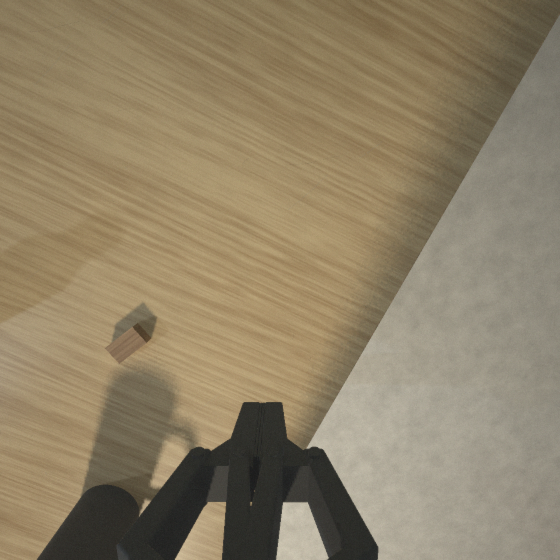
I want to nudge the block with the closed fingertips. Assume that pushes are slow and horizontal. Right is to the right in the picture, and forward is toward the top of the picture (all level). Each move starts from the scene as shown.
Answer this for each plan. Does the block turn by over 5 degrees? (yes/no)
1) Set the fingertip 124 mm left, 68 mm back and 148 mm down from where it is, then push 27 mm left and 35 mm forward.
yes
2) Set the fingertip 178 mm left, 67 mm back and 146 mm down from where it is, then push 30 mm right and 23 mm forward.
yes
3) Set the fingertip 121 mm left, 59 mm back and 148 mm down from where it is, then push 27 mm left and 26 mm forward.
yes
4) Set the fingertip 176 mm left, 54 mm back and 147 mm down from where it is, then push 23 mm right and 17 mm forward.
no
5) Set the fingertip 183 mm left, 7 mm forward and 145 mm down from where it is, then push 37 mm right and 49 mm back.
yes
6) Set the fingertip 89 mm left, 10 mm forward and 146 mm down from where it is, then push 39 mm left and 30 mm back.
no
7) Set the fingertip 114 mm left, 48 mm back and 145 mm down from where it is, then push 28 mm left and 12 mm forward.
yes
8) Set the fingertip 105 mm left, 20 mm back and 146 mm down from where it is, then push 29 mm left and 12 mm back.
yes
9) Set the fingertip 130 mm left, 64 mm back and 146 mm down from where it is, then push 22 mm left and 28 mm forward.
yes
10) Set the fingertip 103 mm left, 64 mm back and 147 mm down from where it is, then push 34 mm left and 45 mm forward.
yes
